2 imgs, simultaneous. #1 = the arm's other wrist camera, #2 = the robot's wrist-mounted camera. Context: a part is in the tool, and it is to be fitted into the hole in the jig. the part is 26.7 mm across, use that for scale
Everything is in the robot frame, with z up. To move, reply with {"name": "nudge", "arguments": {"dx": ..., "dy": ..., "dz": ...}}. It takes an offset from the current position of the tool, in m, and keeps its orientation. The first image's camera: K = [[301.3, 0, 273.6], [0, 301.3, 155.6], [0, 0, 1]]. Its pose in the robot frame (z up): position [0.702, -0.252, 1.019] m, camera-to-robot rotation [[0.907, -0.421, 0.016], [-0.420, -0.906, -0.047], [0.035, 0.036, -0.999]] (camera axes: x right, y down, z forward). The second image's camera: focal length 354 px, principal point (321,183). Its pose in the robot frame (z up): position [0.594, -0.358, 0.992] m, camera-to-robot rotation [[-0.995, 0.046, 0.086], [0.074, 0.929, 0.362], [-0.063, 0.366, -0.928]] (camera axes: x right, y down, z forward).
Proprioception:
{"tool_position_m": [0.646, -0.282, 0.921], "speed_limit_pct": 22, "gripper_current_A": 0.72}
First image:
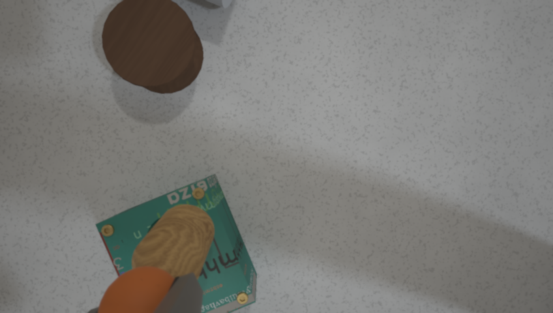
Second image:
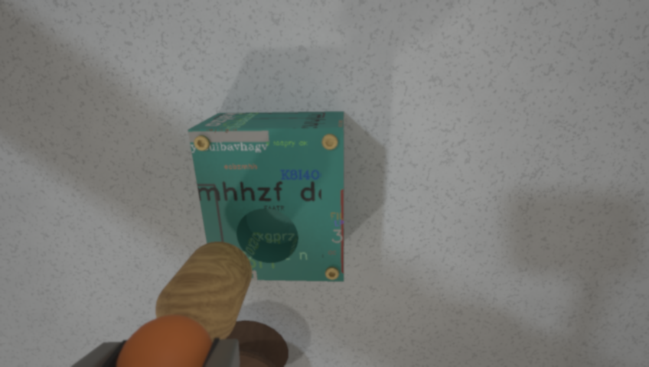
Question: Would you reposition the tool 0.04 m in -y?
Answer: {"name": "nudge", "arguments": {"dx": 0.000, "dy": -0.040, "dz": 0.000}}
